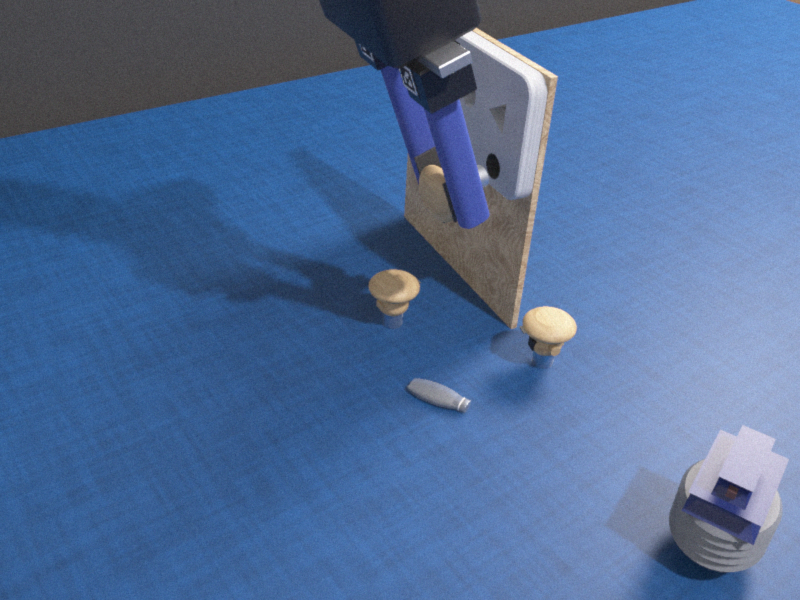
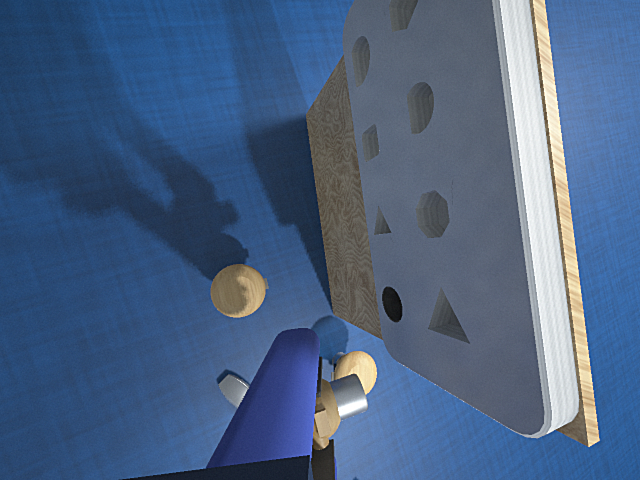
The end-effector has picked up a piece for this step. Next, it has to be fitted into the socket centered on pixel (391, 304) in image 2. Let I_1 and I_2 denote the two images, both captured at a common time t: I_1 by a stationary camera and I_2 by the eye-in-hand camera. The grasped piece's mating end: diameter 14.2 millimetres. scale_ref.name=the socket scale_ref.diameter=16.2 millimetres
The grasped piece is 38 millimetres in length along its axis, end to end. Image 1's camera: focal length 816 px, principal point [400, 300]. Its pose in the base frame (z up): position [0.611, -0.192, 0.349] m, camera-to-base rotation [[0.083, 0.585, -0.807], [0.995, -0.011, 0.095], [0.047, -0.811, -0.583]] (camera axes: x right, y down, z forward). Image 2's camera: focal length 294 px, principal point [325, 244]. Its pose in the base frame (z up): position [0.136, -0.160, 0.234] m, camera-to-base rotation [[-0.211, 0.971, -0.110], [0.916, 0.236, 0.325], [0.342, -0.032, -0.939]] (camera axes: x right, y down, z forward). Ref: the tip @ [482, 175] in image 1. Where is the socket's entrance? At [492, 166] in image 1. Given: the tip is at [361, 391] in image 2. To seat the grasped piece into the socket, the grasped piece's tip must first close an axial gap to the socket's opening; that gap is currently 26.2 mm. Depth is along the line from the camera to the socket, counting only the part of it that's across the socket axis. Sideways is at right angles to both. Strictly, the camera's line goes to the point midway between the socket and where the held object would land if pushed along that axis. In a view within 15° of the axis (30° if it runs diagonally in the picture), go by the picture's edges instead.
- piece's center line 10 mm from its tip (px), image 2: [337, 399]

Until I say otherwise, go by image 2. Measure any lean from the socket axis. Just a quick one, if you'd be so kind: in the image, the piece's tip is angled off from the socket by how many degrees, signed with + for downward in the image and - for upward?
-2°

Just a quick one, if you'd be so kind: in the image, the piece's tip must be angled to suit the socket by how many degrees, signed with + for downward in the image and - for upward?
+2°
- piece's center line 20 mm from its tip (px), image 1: [454, 187]

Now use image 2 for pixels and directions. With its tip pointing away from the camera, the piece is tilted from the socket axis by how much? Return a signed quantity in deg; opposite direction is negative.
-10

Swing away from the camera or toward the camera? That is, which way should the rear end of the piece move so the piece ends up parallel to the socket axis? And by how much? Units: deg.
10° toward
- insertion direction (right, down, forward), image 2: [0.93, -0.13, 0.34]
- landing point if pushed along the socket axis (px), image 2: [415, 372]
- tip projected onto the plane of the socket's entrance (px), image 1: [518, 168]

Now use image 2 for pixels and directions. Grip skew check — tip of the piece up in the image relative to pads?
yes

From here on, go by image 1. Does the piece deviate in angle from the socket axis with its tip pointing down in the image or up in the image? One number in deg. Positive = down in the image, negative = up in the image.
-10

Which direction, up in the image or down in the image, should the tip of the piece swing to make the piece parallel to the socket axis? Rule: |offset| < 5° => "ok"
down
